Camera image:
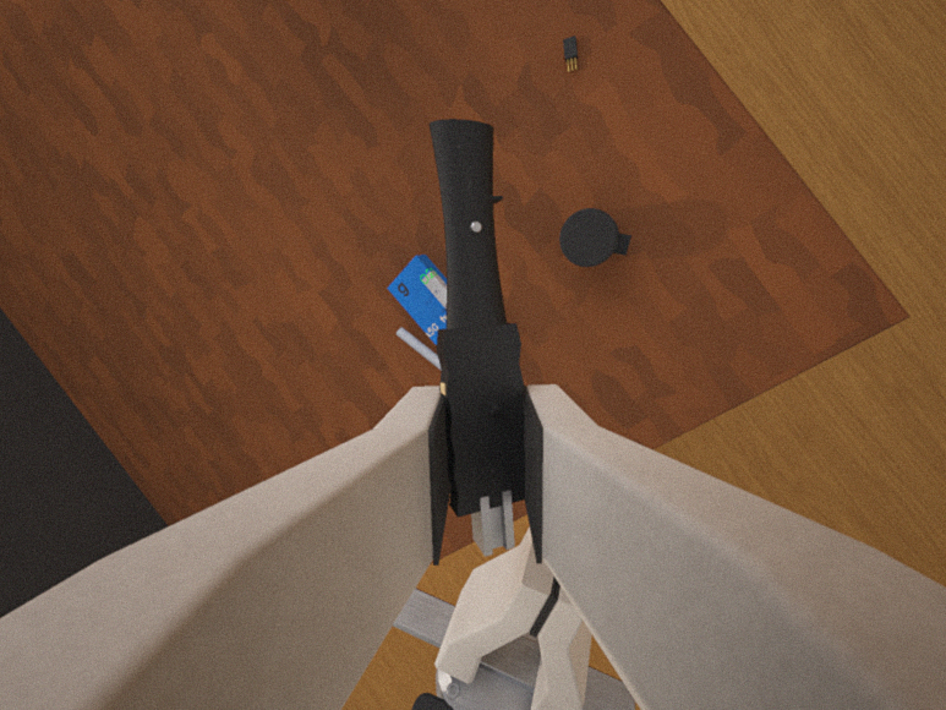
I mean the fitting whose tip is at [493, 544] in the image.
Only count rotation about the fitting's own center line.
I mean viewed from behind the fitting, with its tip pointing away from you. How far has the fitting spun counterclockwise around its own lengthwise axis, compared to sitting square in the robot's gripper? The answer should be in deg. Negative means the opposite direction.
21
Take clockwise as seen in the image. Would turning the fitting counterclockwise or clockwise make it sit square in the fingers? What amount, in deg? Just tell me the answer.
21° clockwise
